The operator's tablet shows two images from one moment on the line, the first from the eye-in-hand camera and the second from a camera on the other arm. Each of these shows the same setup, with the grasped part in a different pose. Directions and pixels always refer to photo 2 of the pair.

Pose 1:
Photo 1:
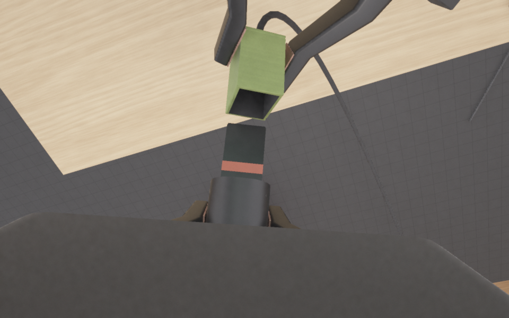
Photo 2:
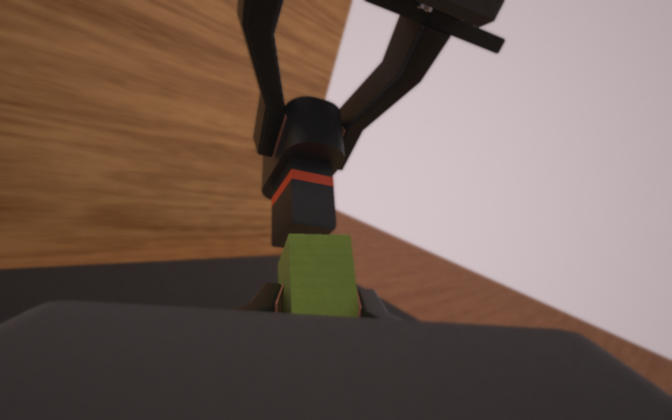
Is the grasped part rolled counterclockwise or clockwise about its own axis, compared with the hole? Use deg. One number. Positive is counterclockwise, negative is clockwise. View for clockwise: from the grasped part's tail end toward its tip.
+12
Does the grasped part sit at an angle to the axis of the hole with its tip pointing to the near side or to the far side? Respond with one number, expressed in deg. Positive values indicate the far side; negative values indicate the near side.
0
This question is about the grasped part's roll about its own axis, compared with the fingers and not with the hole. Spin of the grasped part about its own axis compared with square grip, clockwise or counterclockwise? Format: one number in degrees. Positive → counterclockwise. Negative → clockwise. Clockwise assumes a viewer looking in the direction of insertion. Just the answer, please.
0
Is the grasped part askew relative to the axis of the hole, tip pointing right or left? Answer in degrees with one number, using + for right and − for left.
-1
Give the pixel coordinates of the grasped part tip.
(302, 238)

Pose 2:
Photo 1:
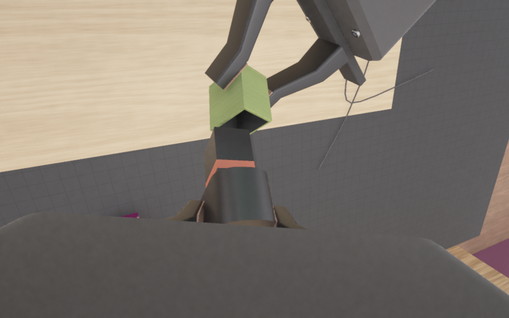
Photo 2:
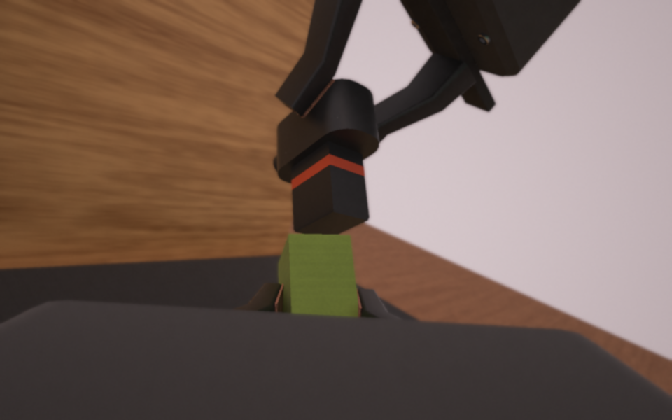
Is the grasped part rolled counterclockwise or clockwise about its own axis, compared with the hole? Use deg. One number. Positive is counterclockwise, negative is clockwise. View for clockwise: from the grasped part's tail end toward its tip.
+26
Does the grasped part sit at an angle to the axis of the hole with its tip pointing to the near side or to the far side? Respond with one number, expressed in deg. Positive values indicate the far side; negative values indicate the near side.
+4
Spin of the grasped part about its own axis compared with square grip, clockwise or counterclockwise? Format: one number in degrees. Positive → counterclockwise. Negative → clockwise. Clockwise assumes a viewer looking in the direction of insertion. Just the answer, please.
-15
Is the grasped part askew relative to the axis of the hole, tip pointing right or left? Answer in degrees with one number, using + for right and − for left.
-1
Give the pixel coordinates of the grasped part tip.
(330, 226)
